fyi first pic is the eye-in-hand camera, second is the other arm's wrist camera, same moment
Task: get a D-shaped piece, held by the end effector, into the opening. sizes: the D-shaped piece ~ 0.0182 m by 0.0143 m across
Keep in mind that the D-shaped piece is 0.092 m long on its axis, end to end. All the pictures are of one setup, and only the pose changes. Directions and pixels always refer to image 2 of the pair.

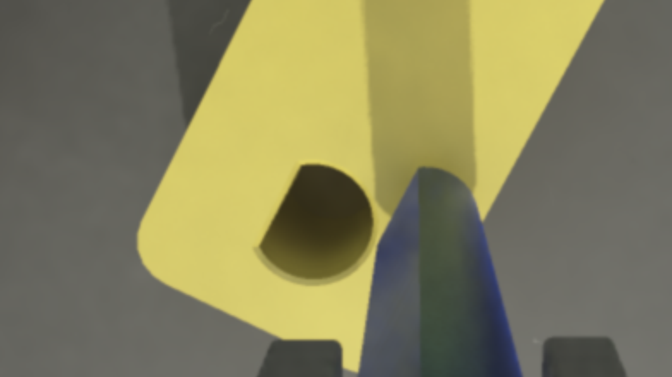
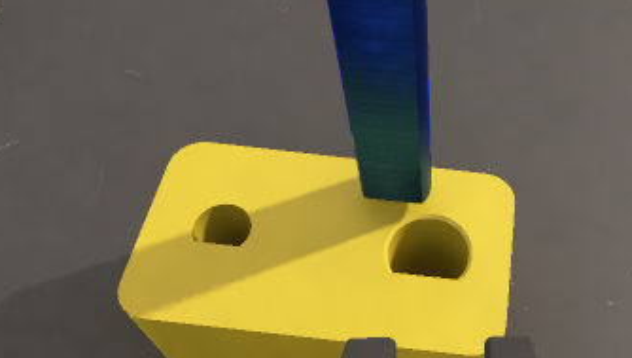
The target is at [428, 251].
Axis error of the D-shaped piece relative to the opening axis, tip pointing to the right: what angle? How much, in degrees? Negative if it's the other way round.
2
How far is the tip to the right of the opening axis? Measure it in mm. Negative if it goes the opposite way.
-8
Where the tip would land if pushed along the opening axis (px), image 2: [397, 193]

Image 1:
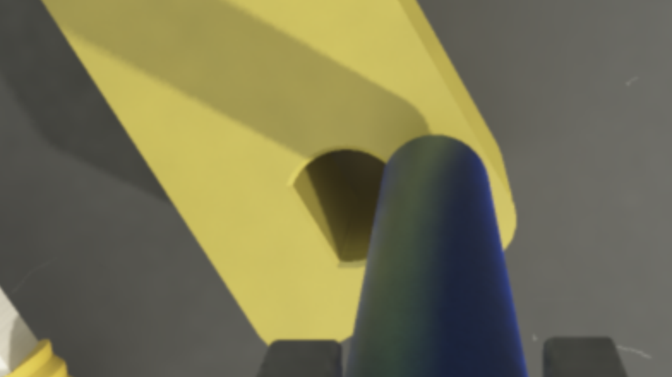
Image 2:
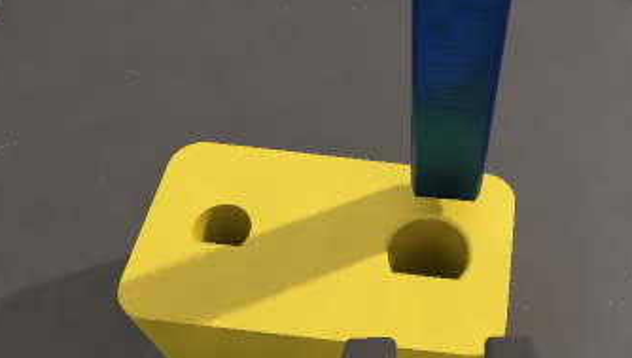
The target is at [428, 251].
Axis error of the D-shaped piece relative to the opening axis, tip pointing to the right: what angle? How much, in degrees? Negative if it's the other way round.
-1
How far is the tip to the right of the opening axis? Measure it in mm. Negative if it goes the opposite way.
4
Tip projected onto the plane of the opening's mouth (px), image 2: [445, 198]

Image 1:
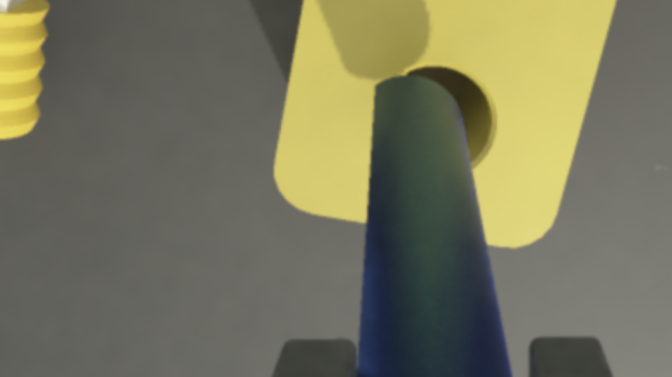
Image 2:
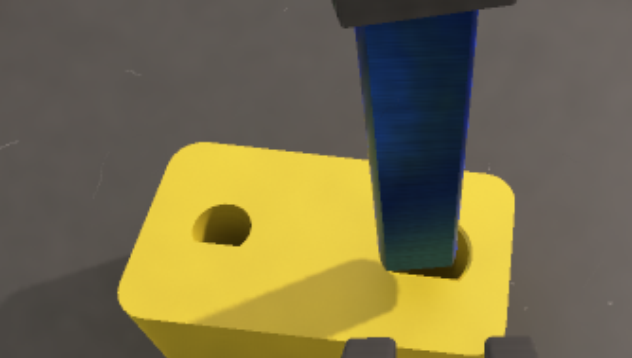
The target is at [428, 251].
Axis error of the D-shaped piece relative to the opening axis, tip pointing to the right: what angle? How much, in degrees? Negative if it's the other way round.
0
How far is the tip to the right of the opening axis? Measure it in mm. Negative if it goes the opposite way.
-3
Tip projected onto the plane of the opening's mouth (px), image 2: [417, 269]
